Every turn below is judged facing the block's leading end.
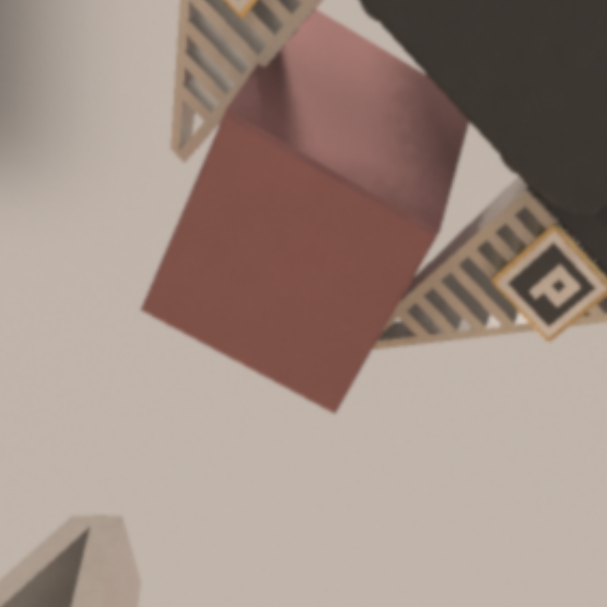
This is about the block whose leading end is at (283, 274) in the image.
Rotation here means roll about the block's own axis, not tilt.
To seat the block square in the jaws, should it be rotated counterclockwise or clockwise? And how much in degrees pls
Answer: Clockwise, 16°
